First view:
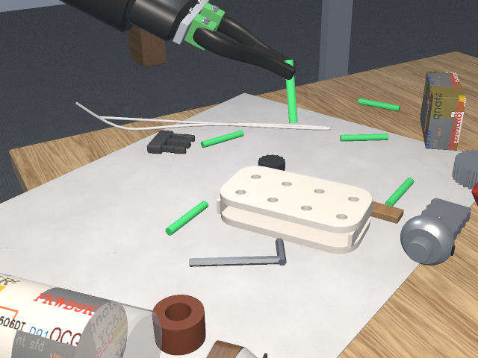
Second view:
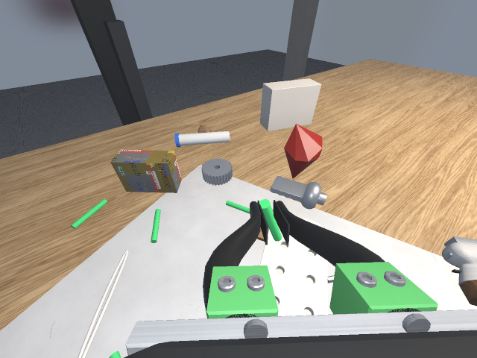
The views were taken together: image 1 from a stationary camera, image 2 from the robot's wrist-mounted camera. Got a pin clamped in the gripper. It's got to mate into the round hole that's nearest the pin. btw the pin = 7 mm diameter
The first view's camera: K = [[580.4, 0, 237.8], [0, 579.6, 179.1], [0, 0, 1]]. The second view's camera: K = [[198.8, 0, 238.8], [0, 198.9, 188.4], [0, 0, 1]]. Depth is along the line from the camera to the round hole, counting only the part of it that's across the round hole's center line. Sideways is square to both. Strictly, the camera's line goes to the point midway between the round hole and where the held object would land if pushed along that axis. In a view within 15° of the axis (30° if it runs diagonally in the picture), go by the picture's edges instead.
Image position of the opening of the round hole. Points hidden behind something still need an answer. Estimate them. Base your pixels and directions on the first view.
(286,183)

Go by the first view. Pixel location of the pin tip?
(293,122)

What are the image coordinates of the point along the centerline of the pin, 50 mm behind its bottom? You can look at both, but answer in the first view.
(288,60)

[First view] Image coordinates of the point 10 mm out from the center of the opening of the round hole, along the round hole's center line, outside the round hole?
(287,173)

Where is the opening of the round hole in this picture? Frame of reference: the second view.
(280,269)

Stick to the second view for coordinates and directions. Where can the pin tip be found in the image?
(277,237)

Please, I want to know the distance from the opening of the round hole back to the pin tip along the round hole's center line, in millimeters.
51.8 mm

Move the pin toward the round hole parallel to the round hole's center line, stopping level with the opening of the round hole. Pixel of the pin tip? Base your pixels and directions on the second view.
(270,266)

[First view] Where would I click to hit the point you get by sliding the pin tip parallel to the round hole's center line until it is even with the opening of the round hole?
(291,178)

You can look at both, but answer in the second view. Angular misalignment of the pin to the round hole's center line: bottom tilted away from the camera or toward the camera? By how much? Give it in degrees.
away, 14.0 deg

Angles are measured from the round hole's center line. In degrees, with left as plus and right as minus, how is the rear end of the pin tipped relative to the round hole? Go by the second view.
+13.9°

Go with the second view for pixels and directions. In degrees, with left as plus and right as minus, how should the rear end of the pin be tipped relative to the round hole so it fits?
-13.9°
